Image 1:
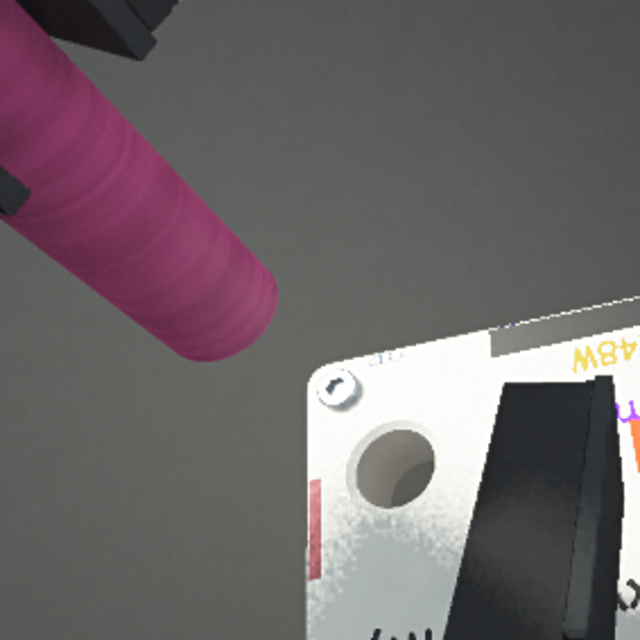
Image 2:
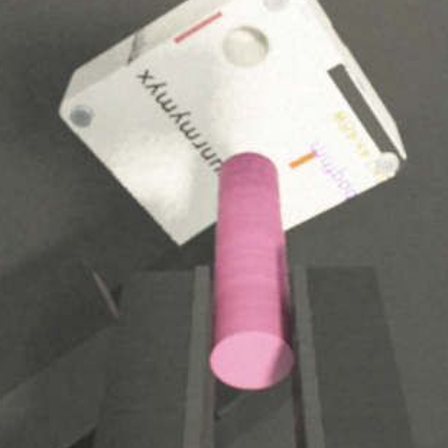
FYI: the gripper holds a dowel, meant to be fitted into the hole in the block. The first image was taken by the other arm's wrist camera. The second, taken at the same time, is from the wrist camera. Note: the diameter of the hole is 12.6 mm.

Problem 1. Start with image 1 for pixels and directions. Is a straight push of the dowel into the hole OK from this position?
Yes. It's lined up and straight, so guide it straight in.

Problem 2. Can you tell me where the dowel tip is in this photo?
[221, 308]

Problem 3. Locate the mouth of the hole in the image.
[393, 465]

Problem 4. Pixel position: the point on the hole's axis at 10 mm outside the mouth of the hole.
[371, 445]

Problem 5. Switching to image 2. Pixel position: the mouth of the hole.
[245, 49]

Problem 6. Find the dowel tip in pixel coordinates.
[248, 176]

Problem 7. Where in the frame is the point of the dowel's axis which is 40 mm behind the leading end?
[251, 326]

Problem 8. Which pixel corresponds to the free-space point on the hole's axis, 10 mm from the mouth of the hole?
[246, 67]

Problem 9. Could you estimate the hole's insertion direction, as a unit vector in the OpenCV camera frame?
[-0.03, -0.53, 0.85]

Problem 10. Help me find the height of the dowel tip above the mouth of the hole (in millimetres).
57.4 mm

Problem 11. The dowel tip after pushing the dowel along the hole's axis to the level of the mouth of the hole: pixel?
[246, 49]

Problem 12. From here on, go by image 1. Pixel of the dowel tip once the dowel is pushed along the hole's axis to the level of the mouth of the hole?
[392, 465]

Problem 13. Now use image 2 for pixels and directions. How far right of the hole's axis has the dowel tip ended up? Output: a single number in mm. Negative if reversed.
0.0
